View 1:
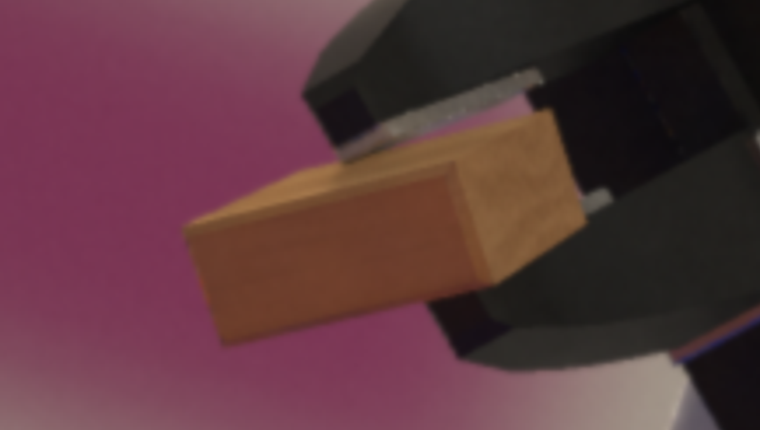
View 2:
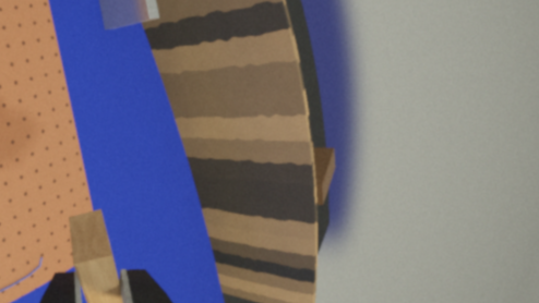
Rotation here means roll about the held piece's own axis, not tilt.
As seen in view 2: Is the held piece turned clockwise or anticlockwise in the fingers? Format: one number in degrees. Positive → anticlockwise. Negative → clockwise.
14.6
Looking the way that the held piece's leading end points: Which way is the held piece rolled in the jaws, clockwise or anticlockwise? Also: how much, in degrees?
14.6° anticlockwise
